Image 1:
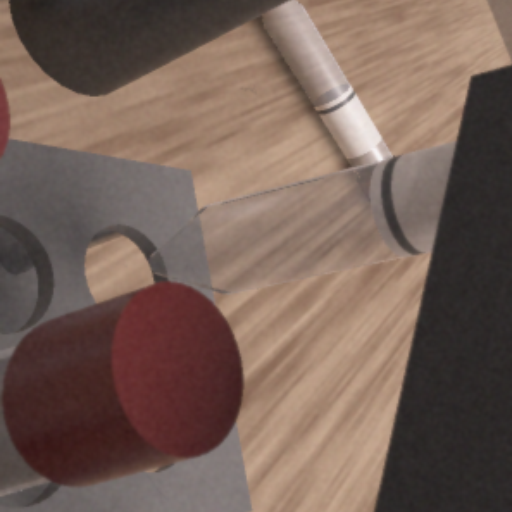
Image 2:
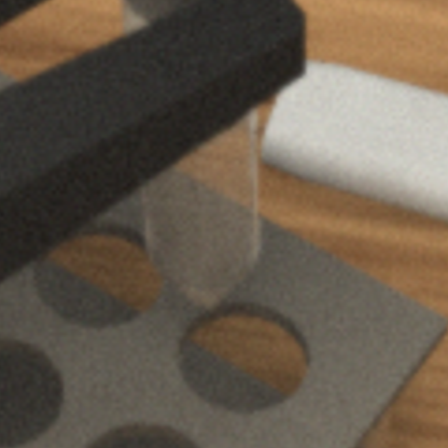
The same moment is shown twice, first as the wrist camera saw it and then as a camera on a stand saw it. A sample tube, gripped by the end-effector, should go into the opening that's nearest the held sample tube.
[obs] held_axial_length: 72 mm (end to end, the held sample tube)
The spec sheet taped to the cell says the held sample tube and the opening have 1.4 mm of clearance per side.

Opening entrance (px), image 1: [129, 275]
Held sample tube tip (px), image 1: [157, 263]
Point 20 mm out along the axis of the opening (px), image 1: [249, 233]
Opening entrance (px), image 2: [243, 356]
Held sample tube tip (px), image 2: [206, 295]
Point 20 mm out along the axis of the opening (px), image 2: [252, 246]
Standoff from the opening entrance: 9.0 mm
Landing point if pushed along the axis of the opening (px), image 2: [203, 343]
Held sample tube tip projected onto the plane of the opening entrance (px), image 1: [103, 282]

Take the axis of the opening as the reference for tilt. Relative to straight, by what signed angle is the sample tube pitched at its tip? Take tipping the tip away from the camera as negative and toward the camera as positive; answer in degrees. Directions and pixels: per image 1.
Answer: -3°

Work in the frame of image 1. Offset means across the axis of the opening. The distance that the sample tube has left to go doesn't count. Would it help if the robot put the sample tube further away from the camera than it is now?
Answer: Yes
